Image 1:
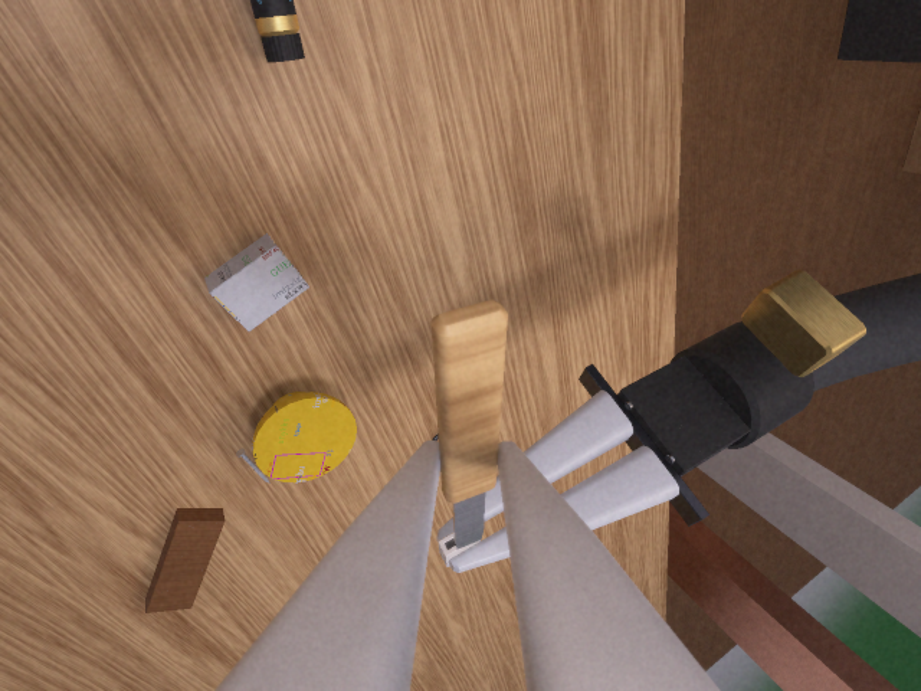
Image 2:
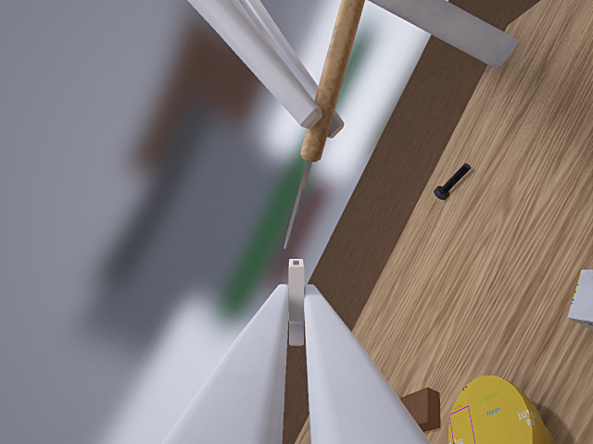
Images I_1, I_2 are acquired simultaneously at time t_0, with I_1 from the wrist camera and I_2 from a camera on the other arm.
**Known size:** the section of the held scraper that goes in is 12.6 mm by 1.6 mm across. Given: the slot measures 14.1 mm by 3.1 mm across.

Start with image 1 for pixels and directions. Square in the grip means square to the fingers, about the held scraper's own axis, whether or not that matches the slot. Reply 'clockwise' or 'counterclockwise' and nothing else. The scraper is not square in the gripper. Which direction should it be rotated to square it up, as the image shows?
clockwise
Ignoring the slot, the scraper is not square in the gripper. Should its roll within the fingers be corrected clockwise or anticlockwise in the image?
Clockwise
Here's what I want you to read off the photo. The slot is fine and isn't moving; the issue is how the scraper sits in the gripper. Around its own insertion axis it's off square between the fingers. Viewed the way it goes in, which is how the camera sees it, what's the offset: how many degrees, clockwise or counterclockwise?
23 degrees counterclockwise
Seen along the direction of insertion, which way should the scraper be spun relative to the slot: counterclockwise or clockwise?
It should be spun counterclockwise.
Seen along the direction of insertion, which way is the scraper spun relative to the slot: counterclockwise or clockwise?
It's spun clockwise.
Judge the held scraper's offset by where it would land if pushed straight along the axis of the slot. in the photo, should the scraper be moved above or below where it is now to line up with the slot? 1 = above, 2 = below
1
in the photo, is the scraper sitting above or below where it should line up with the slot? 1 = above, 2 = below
2
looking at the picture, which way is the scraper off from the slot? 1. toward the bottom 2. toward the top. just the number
1
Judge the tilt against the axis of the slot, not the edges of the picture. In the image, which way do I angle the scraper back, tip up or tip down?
Tip up
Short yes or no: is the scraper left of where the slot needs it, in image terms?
No
